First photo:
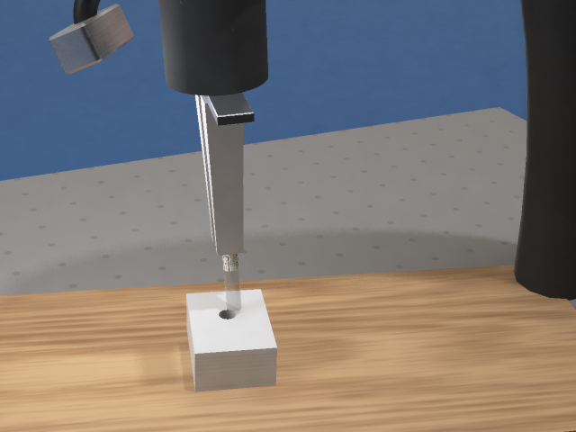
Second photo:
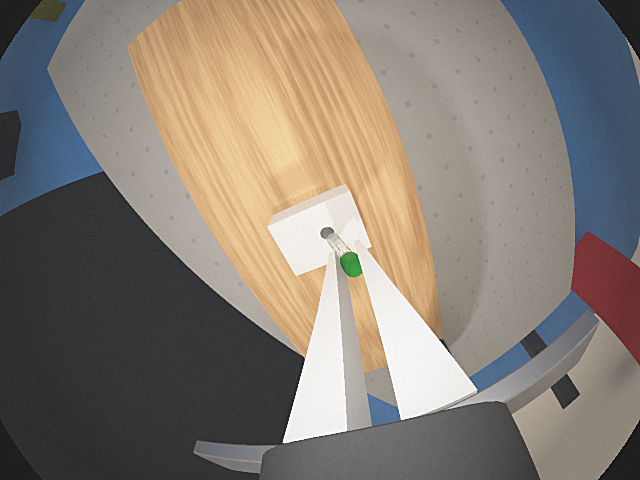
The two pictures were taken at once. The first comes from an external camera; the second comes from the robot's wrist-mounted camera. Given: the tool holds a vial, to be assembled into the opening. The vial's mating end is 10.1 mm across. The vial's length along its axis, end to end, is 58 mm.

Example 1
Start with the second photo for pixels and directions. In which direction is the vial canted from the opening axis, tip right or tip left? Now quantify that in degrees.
left, 10°
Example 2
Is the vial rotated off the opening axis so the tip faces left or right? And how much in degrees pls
left, 10°
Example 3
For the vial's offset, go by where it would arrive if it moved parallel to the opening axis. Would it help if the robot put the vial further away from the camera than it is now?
No
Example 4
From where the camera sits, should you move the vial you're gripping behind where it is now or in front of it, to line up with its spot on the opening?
In front
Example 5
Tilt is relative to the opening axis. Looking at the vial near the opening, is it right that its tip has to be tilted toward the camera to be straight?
Yes
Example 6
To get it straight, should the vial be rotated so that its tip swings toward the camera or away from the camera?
Toward the camera
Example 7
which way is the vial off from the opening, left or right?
right
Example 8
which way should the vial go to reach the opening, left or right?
left
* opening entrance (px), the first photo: (227, 314)
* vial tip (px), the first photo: (234, 308)
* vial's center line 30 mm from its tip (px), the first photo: (231, 266)
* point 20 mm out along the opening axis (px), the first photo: (227, 289)
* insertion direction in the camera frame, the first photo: [-0.03, 0.89, 0.45]
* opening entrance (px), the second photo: (327, 233)
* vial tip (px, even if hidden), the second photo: (332, 238)
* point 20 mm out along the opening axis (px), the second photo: (328, 244)
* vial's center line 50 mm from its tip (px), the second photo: (350, 262)
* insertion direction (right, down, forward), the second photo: [-0.02, -0.43, 0.90]
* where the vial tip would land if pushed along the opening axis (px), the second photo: (332, 237)
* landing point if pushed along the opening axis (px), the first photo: (234, 312)
